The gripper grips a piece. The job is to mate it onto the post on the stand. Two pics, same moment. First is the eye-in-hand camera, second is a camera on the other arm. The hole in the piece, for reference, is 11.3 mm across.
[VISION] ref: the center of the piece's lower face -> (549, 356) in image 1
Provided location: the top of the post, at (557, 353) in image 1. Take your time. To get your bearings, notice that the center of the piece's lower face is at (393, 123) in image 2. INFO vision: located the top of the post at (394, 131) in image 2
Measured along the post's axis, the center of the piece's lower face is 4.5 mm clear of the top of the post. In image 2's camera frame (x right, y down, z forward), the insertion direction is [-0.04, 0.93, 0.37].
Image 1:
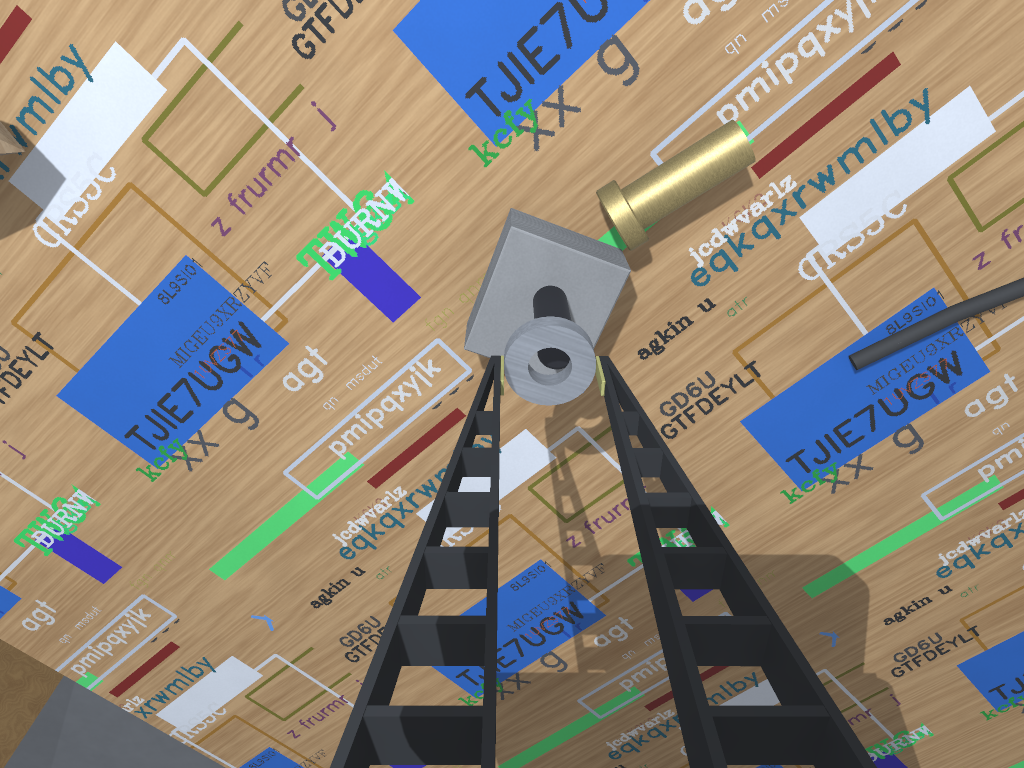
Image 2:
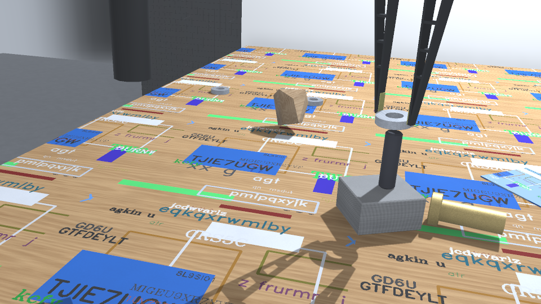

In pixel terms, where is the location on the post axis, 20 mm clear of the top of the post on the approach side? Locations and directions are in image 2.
(398, 101)

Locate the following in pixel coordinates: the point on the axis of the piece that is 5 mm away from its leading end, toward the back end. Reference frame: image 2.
(394, 116)

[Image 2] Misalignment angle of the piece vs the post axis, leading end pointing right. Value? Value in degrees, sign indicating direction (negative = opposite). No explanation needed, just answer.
2

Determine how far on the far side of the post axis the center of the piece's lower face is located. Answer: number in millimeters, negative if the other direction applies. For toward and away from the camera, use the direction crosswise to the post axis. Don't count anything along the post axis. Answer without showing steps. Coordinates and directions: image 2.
3

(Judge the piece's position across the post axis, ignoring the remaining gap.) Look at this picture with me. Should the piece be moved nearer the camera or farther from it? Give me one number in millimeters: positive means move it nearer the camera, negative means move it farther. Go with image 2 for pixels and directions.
+3 mm

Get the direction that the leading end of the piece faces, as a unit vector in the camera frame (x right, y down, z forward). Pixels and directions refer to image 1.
[-0.01, -0.53, 0.85]

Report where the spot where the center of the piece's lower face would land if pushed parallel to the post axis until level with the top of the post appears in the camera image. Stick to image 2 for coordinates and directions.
(392, 130)

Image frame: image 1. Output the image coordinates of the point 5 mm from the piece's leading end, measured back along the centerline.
(549, 365)

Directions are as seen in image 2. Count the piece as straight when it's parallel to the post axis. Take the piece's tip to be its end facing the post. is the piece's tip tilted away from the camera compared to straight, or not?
yes

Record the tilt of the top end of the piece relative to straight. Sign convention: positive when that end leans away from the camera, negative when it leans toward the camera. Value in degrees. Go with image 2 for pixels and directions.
-3°

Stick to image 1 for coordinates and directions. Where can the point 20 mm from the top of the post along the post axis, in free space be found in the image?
(562, 388)

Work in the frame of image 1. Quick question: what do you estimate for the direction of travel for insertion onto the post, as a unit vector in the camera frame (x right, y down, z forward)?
[-0.01, -0.47, 0.88]

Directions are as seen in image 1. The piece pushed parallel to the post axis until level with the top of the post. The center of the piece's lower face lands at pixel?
(548, 349)

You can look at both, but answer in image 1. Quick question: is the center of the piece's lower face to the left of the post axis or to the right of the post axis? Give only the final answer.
left

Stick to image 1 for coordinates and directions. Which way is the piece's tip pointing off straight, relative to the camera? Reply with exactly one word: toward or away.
toward

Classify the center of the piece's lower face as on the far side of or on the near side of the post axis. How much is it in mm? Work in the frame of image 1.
2 mm to the near side

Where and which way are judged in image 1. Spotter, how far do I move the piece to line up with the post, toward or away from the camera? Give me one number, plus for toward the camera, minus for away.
-2 mm
